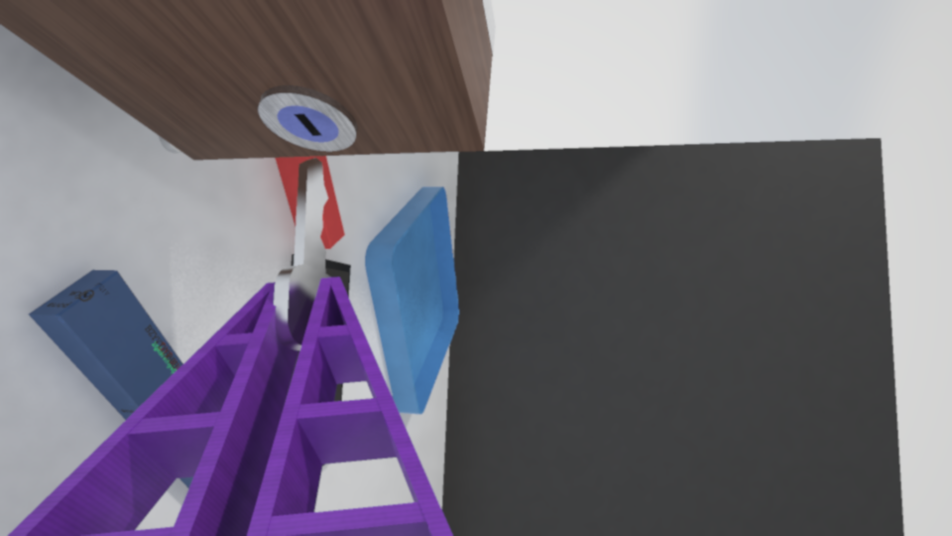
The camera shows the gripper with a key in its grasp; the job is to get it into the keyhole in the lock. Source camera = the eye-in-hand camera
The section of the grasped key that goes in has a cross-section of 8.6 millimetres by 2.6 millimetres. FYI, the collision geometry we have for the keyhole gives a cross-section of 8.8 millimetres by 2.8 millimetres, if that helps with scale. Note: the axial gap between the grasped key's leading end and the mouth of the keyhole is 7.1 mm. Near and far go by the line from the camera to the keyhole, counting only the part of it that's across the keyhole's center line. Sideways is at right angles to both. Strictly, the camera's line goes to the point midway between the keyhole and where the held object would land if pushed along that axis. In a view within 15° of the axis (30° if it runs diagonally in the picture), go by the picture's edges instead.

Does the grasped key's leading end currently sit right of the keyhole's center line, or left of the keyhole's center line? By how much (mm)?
3.3 mm right

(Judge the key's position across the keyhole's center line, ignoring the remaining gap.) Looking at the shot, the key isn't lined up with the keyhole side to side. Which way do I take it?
Left

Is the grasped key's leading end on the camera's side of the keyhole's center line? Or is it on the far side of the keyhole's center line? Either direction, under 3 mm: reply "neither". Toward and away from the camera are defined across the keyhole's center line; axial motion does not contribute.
far side

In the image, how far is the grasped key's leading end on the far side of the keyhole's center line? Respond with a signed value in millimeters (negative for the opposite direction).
4.1

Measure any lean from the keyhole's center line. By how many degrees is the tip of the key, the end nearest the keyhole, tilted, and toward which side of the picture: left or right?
8° to the left

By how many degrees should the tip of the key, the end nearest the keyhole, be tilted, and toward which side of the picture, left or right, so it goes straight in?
8° to the right

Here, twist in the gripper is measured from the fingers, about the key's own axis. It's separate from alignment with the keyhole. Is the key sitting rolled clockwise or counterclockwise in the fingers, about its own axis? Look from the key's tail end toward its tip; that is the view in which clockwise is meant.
counterclockwise

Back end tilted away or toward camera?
toward

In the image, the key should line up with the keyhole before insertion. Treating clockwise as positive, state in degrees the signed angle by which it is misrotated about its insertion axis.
-7°

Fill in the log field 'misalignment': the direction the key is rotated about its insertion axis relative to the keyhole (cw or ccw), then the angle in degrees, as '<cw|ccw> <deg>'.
ccw 7
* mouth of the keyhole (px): (308, 125)
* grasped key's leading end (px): (314, 161)
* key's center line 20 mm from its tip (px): (312, 232)
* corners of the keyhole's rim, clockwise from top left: (293, 113), (304, 113), (322, 135), (312, 135)
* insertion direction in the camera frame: [0.08, -0.95, 0.31]
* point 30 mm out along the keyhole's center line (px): (282, 236)
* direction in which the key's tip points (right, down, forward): [-0.09, -0.94, 0.33]
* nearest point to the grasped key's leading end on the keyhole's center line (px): (302, 149)
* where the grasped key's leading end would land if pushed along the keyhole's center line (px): (320, 137)
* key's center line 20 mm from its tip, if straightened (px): (298, 233)
